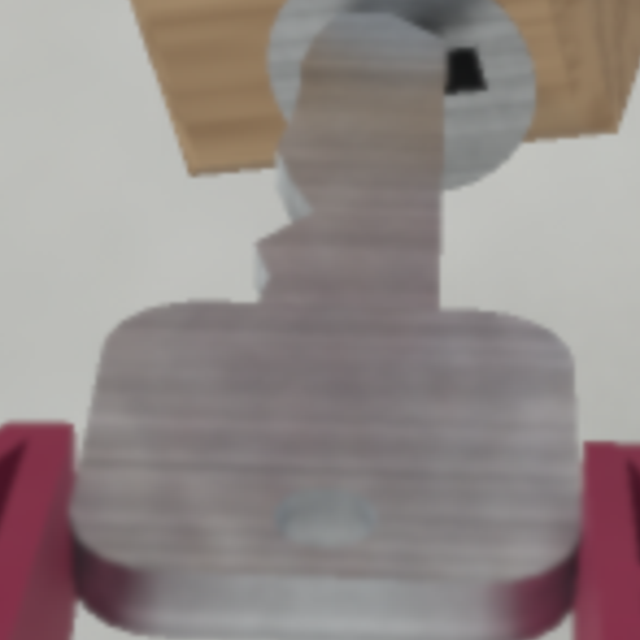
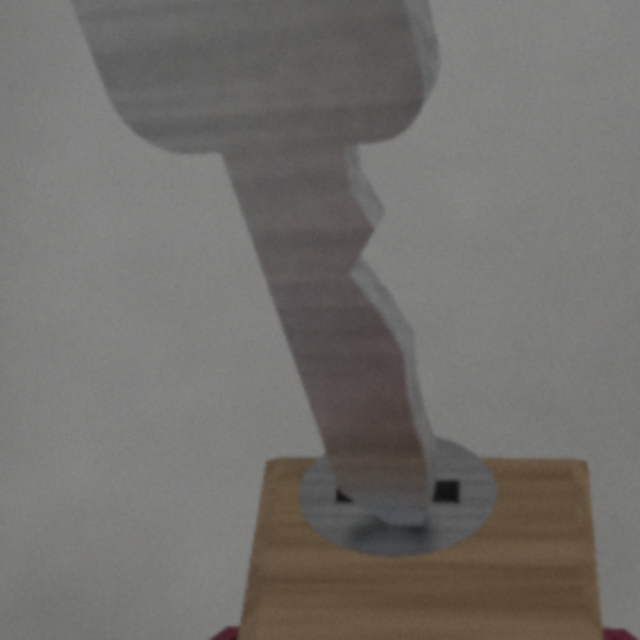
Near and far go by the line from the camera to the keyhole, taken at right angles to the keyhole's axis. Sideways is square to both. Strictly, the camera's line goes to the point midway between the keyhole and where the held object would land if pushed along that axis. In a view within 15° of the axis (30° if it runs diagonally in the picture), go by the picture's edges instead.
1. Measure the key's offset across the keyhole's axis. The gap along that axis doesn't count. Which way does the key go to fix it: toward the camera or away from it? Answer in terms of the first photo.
Away from the camera, 2 mm.
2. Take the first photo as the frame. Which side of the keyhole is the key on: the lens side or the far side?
the lens side
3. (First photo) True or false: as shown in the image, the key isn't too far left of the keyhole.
False
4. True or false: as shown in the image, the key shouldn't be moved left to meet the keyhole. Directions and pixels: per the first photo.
True
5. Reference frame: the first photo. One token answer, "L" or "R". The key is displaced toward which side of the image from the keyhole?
L
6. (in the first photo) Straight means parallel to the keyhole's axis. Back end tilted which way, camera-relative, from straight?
Toward the camera.
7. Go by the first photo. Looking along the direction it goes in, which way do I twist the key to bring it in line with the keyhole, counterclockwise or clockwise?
Twist it 16° counterclockwise.
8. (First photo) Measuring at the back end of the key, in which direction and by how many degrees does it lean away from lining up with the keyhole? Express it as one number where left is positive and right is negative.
-9°
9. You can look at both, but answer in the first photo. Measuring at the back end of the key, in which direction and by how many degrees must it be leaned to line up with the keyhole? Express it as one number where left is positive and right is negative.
+9°
